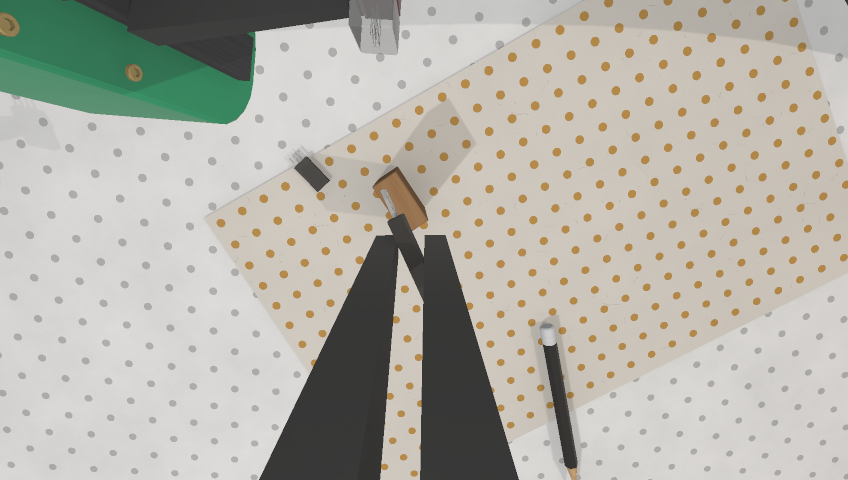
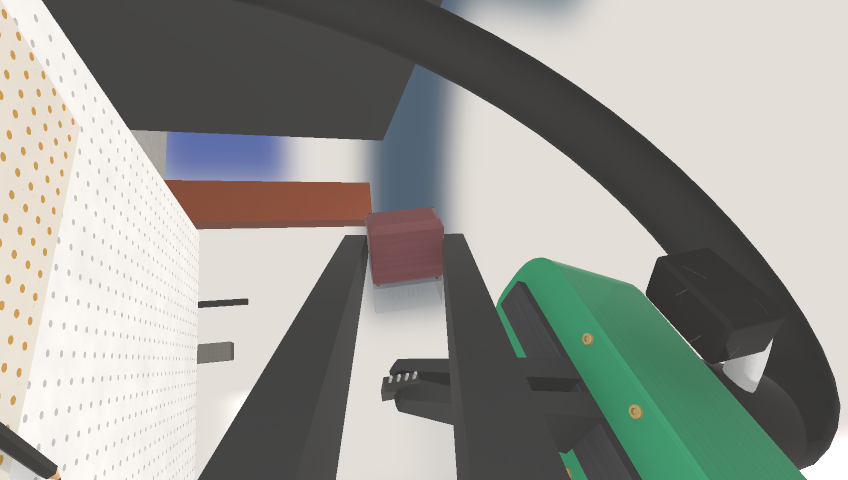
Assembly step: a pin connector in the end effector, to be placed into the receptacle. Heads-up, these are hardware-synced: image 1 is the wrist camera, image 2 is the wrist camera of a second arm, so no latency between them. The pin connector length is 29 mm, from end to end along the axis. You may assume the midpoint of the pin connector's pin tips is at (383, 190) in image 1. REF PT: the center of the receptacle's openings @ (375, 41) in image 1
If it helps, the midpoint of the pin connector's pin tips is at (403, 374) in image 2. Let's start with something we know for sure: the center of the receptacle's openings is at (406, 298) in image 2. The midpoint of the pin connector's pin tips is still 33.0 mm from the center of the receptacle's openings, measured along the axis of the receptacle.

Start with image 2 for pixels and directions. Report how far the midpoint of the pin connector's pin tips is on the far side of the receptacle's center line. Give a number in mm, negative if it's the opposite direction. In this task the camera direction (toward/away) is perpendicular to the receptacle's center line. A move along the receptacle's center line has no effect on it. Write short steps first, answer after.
Image 2: tip at (403, 374), receptacle at (406, 298)
Image 1: tip at (383, 190), receptacle at (375, 41)
Let g be the gap along the axis, d the offset away from image 2's camera, and s the offset to the right in image 2
s ≈ -1.5 mm
In image 2 it looks 22.9 mm out along the axis: 0.77 g - 0.64 d - 0.01 s = 22.9
In image 1 it looks 4.0 mm across the axis (right is positive): 0.96 d - 0.29 s = 4.0
Solving: g = 32.8 mm, d = 3.7 mm
=> +3.7
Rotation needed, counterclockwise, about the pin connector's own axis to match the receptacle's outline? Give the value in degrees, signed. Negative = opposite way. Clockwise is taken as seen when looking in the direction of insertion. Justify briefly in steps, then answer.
Across its tip, its midline runs from (389, 377) to (417, 372)
Matched to the receptacle, that would run from (389, 377) to (417, 372)
So it's rolled about 0°
=> 0
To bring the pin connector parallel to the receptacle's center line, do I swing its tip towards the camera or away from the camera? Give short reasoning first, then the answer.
Tip at (403, 374)
20 mm back along its center line: (398, 388)
If it were straight, that would be at (405, 416)
The difference has a component of 23.5 px away from the camera
At about 2.53 px/mm, that's 23.5 / 2.53 = 9.3 mm
Its tail end leans asin(9.3 / 20) = 28° that way, so its tip points towards the camera
=> Away
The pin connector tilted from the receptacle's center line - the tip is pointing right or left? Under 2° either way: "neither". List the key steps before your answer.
Tip at (403, 374)
20 mm back along its center line: (398, 388)
If it were straight, that would be at (405, 416)
The difference has a component of 5.7 px left
At about 3.0 px/mm, that's 5.7 / 3.0 = 1.9 mm
Its tail end leans asin(1.9 / 20) = 5° that way, so its tip points right
=> Right
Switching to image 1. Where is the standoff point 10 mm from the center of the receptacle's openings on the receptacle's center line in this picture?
(372, 87)
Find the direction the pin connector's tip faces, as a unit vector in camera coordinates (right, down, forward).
[-0.41, -0.91, -0.08]
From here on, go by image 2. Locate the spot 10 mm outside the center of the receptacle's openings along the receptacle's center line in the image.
(407, 327)
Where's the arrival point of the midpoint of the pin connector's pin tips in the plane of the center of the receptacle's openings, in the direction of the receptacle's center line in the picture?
(400, 289)
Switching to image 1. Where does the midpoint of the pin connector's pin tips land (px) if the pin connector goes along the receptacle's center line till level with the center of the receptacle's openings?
(392, 44)
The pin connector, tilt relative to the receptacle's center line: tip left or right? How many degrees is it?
28° left
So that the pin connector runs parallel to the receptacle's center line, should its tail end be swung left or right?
Left
